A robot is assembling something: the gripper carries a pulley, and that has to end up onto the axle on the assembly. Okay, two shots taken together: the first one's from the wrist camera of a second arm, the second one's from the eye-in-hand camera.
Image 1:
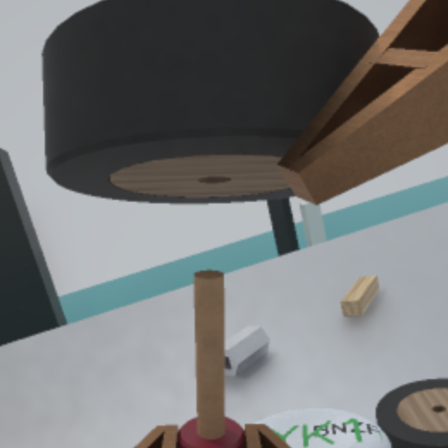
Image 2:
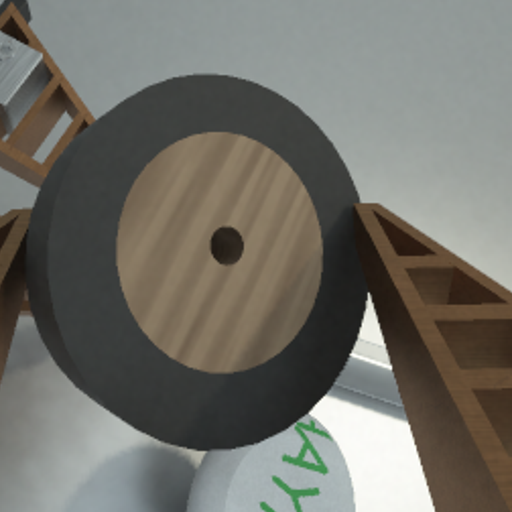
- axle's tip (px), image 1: (208, 274)
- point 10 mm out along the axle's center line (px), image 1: (208, 217)
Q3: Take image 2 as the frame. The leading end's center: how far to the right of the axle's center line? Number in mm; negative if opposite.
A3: +0.1
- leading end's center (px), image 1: (214, 179)
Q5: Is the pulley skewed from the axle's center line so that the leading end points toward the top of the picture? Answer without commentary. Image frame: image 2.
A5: yes
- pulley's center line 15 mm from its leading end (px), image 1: (211, 88)
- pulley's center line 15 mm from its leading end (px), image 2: (219, 246)
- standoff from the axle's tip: 16.0 mm
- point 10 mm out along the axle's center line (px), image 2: (175, 246)
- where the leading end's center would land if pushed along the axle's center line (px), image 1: (215, 273)
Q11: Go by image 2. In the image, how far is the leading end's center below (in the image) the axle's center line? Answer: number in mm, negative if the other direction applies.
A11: +1.3
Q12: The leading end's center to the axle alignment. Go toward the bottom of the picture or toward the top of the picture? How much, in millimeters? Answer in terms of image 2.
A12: up, 1.3 mm
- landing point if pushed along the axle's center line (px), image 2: (170, 262)
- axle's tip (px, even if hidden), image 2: (169, 255)
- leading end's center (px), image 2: (180, 248)
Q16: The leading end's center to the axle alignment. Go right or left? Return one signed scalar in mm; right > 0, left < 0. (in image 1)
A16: -1.1
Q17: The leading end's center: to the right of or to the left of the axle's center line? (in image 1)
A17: right
